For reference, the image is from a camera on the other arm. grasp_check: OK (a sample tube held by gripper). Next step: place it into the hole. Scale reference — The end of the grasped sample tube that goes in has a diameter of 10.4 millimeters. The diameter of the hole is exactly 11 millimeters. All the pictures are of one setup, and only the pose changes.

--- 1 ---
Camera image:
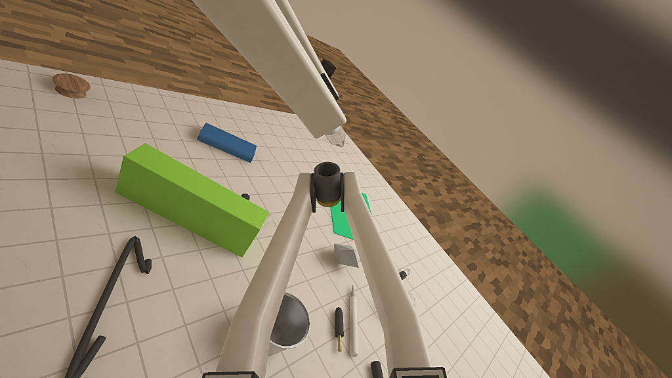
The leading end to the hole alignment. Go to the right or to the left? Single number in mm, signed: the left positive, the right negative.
8.8
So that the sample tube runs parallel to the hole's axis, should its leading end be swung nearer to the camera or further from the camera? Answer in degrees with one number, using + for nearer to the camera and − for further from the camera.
21
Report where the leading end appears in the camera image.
(341, 145)
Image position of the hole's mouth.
(327, 169)
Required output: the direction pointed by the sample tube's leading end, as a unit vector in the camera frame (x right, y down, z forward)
[0.31, 0.40, 0.86]

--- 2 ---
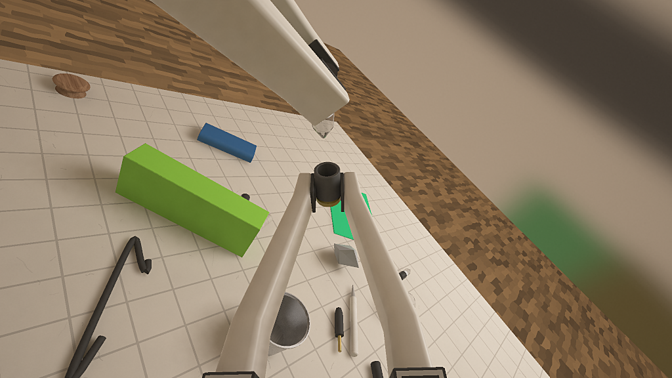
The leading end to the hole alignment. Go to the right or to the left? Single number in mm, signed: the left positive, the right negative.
-0.9
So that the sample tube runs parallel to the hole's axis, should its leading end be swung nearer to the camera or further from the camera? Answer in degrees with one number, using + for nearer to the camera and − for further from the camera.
20
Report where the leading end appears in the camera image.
(323, 136)
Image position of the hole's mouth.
(327, 169)
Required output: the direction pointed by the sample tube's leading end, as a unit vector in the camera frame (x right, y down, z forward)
[-0.02, 0.46, 0.89]

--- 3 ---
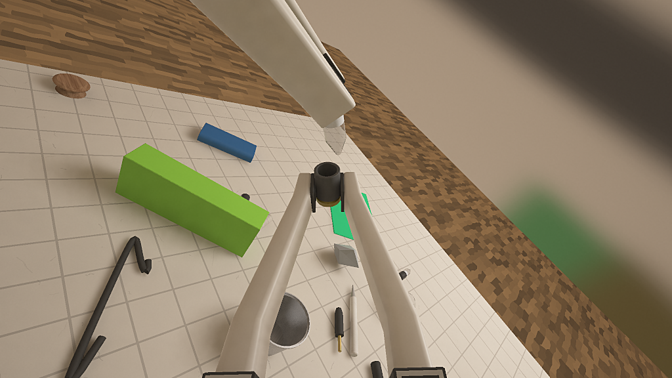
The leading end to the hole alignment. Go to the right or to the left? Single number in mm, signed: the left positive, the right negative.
6.3
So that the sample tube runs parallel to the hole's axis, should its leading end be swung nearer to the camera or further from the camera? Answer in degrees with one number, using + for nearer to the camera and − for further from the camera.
2
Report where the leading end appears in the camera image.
(338, 153)
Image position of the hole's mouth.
(327, 169)
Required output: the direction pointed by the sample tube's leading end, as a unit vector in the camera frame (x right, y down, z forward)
[0.13, 0.70, 0.71]

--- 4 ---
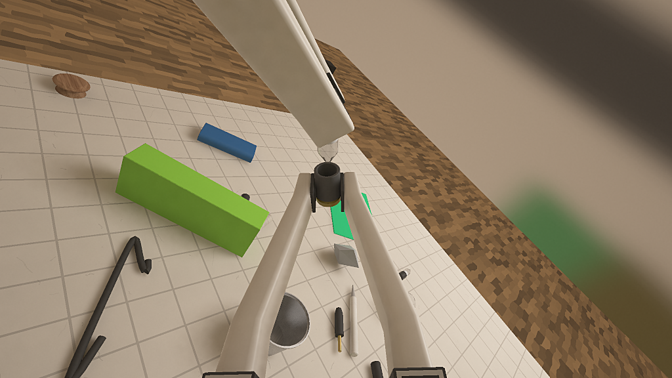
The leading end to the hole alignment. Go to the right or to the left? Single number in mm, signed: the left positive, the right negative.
0.8
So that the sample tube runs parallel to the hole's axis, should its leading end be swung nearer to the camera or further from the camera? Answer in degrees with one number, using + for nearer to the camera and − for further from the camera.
14
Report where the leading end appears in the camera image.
(328, 161)
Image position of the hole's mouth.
(327, 169)
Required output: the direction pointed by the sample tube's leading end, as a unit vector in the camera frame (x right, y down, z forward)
[-0.02, 0.55, 0.84]

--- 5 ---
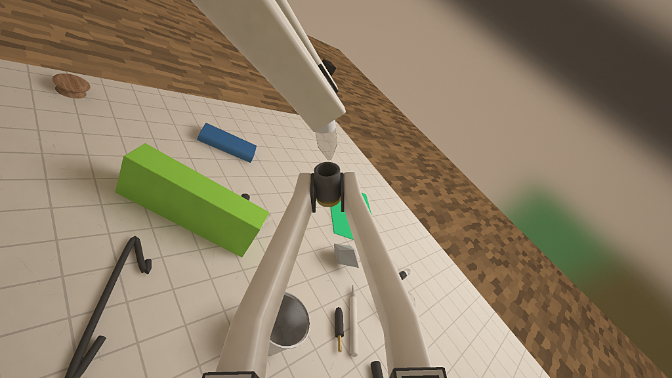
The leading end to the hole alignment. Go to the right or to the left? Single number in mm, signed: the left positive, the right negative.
1.7
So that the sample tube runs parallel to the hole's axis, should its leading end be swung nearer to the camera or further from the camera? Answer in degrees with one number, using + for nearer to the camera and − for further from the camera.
-1
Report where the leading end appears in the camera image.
(329, 158)
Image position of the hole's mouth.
(327, 169)
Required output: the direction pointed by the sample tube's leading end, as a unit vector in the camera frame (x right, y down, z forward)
[0.09, 0.74, 0.66]

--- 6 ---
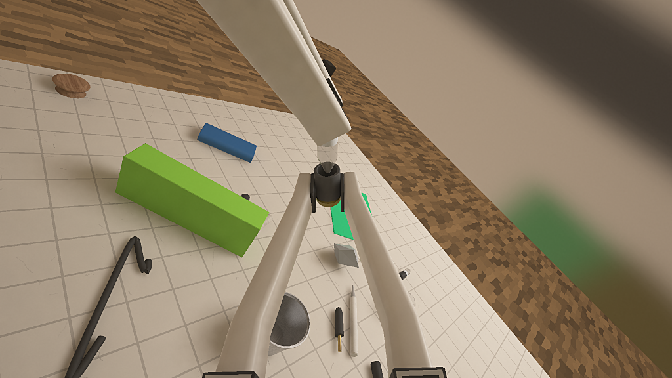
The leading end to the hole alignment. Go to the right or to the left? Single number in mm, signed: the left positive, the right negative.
0.4
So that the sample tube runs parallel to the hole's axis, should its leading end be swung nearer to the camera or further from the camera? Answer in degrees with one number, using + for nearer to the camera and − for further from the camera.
-2
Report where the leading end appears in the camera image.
(327, 171)
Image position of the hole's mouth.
(327, 169)
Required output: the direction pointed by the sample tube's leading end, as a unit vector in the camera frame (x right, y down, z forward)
[-0.01, 0.76, 0.65]

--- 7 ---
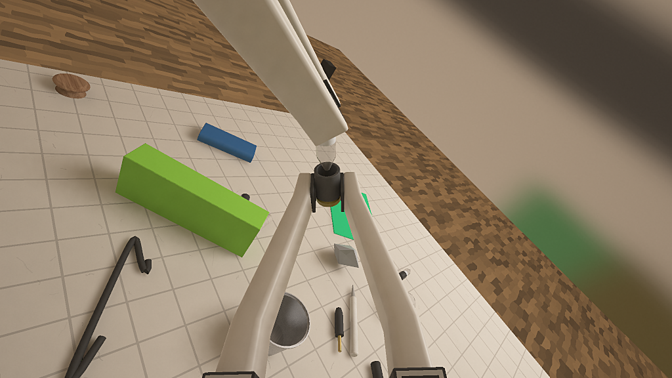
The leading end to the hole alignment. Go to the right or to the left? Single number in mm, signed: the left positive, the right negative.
0.0
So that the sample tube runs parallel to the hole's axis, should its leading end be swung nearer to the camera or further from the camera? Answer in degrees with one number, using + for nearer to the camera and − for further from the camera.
0
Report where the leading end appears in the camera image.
(327, 169)
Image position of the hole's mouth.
(327, 169)
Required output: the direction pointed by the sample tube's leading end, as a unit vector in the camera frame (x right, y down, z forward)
[0.02, 0.73, 0.68]

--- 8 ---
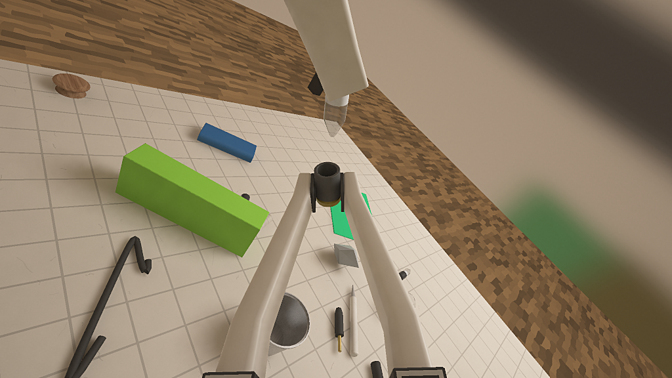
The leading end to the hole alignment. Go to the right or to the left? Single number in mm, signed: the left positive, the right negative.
3.6
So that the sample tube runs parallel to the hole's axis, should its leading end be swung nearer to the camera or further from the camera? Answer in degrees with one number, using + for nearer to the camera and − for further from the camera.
1
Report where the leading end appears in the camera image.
(332, 135)
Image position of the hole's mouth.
(327, 169)
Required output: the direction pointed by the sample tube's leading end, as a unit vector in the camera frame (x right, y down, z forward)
[-0.12, 0.72, 0.69]
